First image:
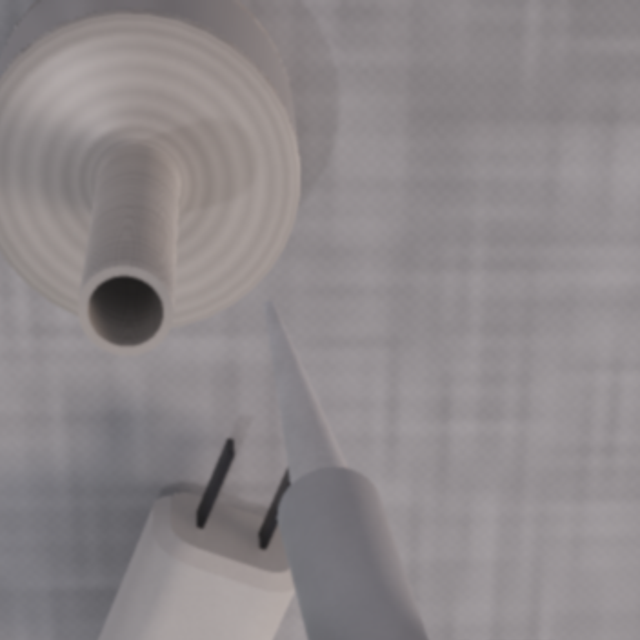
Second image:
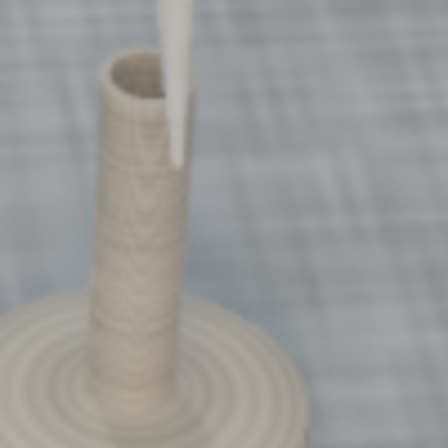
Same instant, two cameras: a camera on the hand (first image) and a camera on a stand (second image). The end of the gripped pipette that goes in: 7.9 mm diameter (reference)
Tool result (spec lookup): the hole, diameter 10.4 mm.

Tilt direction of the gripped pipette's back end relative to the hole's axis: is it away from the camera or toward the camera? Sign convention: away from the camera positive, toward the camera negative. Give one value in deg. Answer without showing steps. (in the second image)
-7
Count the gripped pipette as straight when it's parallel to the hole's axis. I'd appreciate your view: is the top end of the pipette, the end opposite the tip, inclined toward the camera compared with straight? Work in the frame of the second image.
Yes
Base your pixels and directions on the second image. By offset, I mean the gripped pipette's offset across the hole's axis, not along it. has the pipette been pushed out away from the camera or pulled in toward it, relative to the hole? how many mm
pulled in toward the camera, 19 mm
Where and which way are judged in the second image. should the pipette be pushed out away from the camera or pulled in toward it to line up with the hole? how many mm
pushed out away from the camera, 19 mm
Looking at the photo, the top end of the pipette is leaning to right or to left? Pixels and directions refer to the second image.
left
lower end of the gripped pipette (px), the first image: (269, 306)
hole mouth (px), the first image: (125, 311)
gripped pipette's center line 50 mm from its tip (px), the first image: (325, 495)
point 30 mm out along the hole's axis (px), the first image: (117, 402)
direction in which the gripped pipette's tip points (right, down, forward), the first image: [-0.20, -0.58, 0.79]
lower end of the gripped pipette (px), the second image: (177, 163)
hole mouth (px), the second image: (148, 75)
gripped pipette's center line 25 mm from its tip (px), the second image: (175, 18)
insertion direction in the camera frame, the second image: [-0.08, 0.68, 0.73]
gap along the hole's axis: 0 mm
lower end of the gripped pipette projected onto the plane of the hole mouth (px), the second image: (177, 165)
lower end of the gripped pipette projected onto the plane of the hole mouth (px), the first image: (269, 305)
